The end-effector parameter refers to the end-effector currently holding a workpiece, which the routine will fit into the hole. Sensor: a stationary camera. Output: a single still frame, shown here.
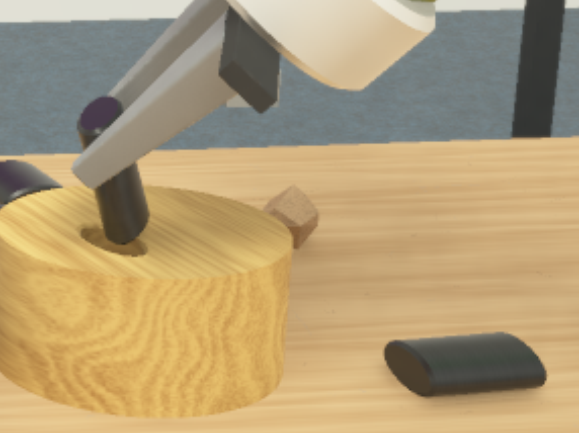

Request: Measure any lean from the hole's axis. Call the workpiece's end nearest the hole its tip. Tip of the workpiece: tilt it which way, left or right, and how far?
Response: 15.6° to the left
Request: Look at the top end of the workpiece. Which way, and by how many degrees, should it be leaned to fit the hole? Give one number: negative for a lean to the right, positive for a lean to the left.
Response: -15.6°
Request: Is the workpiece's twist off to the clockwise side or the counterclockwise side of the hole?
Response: clockwise
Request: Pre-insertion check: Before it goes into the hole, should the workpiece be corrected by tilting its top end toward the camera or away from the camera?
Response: Its top end should be tilted 5.9° away from the camera.
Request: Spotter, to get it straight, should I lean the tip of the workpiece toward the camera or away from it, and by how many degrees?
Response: Toward the camera, 5.9°
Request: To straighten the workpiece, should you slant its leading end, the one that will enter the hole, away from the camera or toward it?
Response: toward
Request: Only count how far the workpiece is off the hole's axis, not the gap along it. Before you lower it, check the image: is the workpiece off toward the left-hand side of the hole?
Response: No
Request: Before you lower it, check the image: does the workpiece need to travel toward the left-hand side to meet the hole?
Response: Yes
